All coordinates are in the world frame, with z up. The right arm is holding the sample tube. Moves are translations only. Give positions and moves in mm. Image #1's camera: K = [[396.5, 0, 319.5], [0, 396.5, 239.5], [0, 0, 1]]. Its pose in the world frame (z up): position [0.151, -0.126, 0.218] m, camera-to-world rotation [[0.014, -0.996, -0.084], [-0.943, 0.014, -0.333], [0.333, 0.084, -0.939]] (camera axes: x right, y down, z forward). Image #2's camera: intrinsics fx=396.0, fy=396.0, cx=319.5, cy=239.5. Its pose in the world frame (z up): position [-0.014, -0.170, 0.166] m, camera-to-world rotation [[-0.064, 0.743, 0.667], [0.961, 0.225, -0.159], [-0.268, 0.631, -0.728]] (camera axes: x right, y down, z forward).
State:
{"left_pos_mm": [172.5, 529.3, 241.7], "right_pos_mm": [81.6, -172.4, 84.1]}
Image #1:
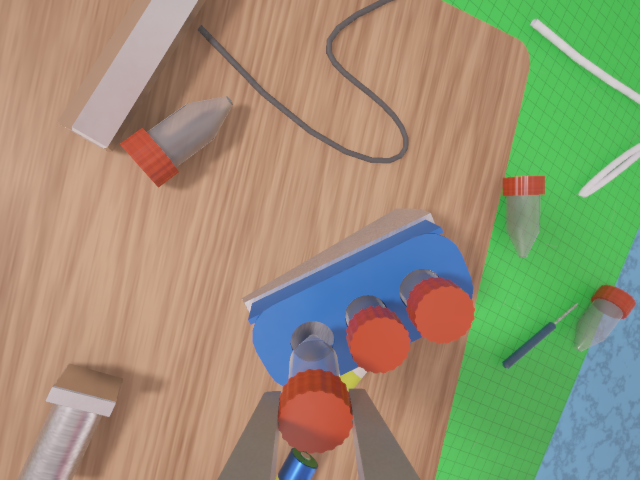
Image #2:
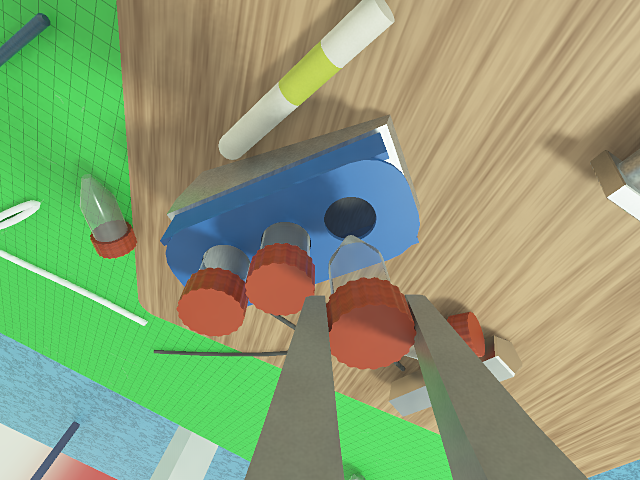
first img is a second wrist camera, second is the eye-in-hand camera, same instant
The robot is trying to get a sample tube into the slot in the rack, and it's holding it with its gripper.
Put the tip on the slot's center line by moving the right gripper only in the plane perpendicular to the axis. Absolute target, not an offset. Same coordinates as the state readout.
[76.6, -172.8, 83.5]
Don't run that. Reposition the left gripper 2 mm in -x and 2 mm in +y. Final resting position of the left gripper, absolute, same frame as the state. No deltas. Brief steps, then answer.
Now at [172.5, 529.3, 241.7]
Move by [-2.0, 2.0, 0.0]
x: 172.5 - 2.0 = 170.5
y: 529.3 + 2.0 = 531.3
z: 241.7 + 0.0 = 241.7
Answer: [170.5, 531.3, 241.7]
